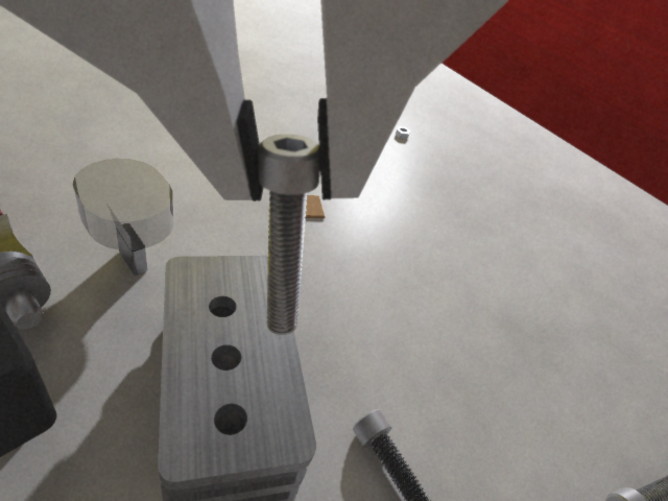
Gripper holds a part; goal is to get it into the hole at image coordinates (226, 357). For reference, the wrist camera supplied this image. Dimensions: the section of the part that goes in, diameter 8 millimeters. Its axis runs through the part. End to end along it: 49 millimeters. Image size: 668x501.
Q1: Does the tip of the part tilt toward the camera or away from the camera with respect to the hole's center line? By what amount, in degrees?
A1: Toward, 8°
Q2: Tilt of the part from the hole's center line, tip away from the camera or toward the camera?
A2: Toward
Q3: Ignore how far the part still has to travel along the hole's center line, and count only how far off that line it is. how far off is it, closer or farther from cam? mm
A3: closer, 7.1 mm
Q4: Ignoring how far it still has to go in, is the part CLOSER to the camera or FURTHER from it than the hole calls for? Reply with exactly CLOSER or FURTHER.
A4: CLOSER
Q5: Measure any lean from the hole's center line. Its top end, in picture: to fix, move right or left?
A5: right
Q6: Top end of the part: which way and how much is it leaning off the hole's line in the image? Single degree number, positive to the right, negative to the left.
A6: -6°
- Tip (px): [281, 324]
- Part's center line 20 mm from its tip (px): [284, 263]
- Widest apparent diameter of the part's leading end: 30 px
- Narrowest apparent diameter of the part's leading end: 21 px
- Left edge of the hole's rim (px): [211, 355]
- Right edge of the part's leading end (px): [296, 325]
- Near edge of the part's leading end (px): [280, 335]
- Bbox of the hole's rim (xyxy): [211, 344, 241, 370]
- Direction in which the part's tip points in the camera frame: [-0.10, 0.81, 0.58]
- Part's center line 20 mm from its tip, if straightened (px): [293, 272]
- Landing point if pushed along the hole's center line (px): [269, 383]
